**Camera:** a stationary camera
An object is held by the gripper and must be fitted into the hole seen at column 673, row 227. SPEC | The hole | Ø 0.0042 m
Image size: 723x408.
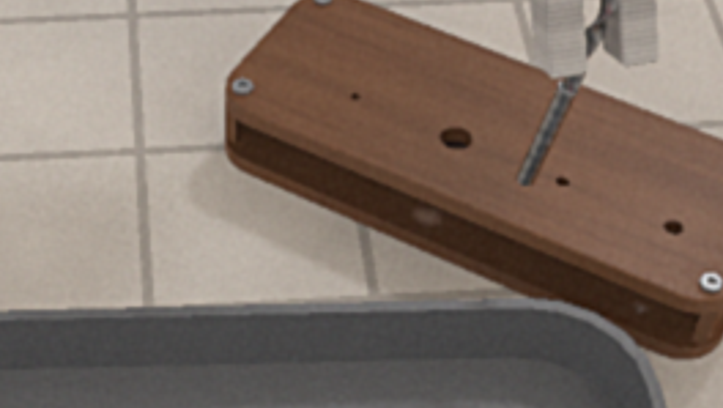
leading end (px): (524, 180)
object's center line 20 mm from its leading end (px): (557, 111)
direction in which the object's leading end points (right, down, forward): [-0.15, 0.56, 0.82]
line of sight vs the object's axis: 46 degrees
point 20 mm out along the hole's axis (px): (696, 156)
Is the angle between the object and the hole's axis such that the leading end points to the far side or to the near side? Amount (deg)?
0 degrees
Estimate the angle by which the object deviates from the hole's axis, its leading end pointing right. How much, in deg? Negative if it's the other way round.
-9
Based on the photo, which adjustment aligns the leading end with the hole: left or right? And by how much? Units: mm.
right, 31.0 mm
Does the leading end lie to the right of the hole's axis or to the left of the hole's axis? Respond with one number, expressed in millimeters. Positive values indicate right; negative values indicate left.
-31.0
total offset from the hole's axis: 31.5 mm
